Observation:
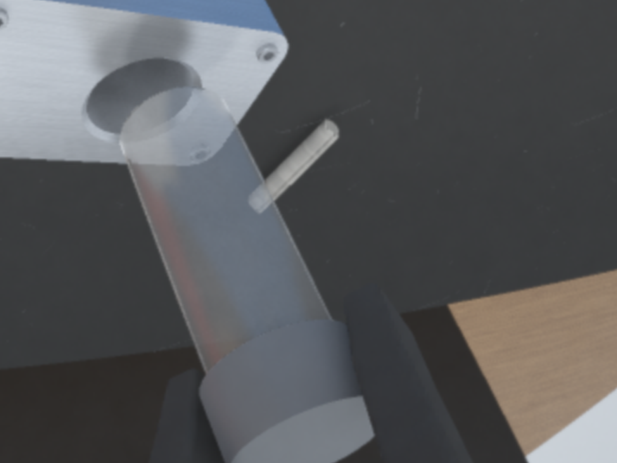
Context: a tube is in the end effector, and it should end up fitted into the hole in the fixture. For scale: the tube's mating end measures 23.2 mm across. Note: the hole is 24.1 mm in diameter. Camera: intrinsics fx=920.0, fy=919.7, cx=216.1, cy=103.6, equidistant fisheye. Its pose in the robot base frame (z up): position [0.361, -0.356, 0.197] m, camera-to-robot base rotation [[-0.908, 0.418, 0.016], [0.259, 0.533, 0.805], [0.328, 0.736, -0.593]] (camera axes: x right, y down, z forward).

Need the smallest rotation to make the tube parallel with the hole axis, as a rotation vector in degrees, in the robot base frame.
[-5, 1, 0]
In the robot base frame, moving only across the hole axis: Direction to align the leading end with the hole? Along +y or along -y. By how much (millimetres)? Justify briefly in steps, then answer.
Move right ≈ -4.3 mm, along [-1.00, 0.10, 0.00]
Move farther from the camera ≈ 2.8 mm, along [0.10, 1.00, 0.00]
y: -4.3 × 0.1 + 2.8 × 1.0 = 2.4 mm
So: +y, 2.4 mm
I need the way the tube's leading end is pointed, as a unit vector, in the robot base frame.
[0.02, 0.09, -1.00]
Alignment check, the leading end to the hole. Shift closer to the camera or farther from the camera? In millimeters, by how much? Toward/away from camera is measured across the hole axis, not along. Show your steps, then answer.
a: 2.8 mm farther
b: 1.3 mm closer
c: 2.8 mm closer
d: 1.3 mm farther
Leading end at (173, 125), hole at (142, 102)
Gap along the axis ≈ 10.8 mm
Pushed straight in, it lands at (158, 87)
Its miss has a component of 8.2 px closer to the camera
Scale that way ≈ 2.92 px/mm
Offset = 8.2 / 2.92 = 2.8 mm
So: a
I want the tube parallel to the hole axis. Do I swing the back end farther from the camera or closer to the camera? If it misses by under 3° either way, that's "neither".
Farther
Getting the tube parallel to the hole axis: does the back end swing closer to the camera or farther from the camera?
Farther
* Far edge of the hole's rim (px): (155, 133)
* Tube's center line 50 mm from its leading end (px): (260, 325)
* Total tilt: 6°
